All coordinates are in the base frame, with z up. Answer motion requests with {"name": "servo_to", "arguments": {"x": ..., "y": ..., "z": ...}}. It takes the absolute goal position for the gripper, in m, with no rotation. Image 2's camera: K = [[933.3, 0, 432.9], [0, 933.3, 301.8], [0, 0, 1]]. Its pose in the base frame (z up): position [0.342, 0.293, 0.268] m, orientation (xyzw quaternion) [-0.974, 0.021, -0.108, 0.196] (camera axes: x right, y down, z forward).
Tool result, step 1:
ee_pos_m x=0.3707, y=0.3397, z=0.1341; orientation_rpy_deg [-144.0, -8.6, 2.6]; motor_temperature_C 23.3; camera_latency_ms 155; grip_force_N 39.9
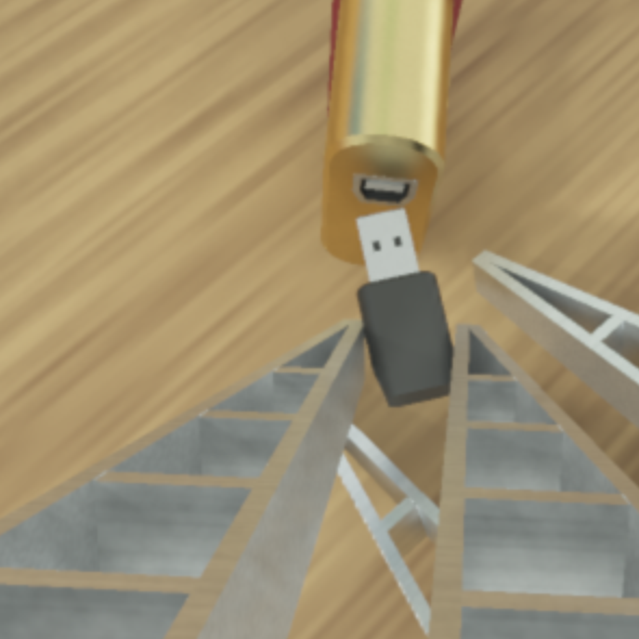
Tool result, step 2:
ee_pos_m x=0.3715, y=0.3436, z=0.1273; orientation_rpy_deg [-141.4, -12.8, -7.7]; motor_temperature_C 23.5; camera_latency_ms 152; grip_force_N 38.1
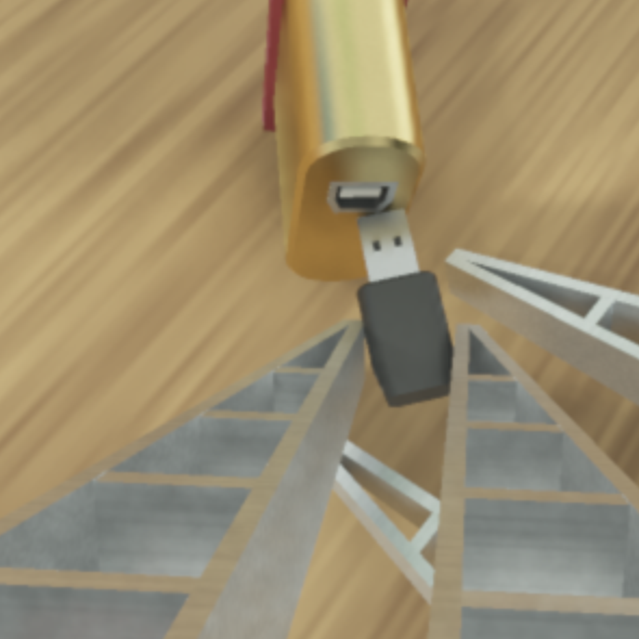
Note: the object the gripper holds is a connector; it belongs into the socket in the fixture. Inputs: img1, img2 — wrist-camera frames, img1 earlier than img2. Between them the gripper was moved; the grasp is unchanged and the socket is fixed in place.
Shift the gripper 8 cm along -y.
{"name": "servo_to", "arguments": {"x": 0.3715, "y": 0.2636, "z": 0.1273}}
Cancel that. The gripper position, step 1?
x=0.3707, y=0.3397, z=0.1341
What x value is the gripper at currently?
0.3715
